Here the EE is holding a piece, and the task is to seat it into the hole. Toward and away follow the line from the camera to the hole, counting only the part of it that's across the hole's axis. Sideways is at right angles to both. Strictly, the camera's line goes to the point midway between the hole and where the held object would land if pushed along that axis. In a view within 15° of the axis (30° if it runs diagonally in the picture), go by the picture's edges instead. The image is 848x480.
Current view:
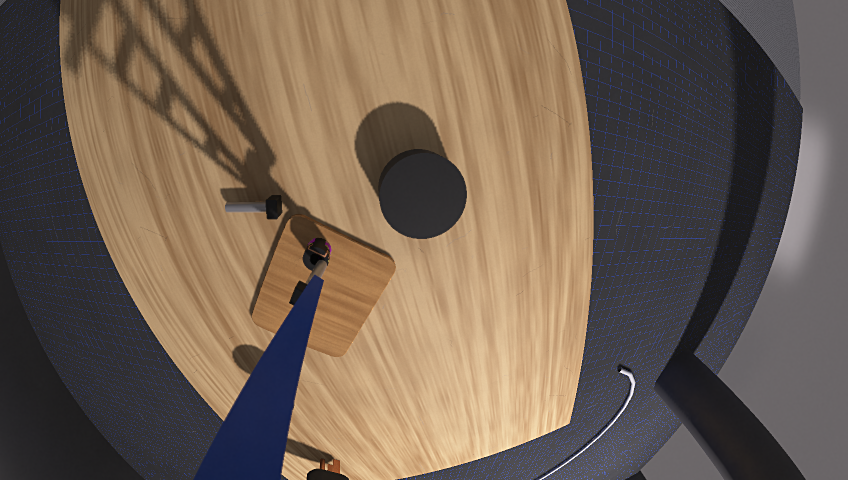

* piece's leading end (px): [321, 264]
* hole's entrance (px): [315, 259]
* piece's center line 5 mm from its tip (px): [318, 270]
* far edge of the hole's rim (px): [314, 264]
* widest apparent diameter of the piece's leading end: 11 px
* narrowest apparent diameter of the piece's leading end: 9 px
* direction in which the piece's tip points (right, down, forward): [0.00, -0.44, 0.90]
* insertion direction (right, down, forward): [-0.17, -0.37, 0.91]
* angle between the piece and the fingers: 0.0°
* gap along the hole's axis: 1.5 mm
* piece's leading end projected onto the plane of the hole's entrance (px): [322, 263]
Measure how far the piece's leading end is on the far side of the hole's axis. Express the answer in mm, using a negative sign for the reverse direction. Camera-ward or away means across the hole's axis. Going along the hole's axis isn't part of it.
+0.6
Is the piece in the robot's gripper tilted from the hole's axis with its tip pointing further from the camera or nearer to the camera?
nearer
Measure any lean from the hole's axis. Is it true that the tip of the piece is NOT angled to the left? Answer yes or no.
yes
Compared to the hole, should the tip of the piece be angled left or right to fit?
Left.
